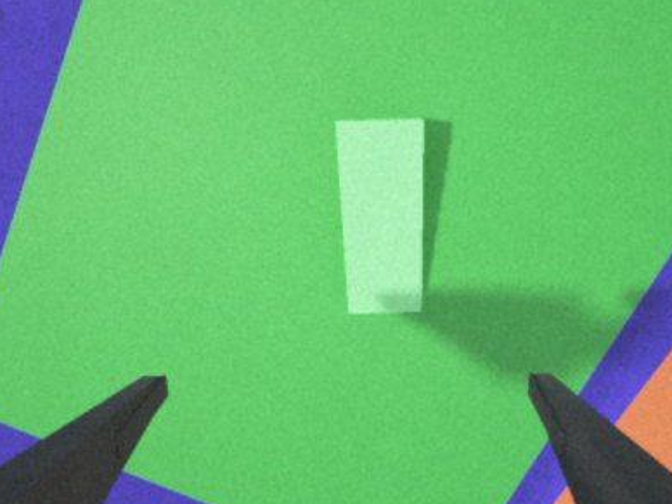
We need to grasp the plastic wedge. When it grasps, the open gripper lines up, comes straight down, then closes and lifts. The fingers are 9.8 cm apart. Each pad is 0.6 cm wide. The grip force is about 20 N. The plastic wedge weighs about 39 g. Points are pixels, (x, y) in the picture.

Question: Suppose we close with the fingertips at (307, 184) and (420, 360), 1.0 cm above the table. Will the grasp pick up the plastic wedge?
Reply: No.
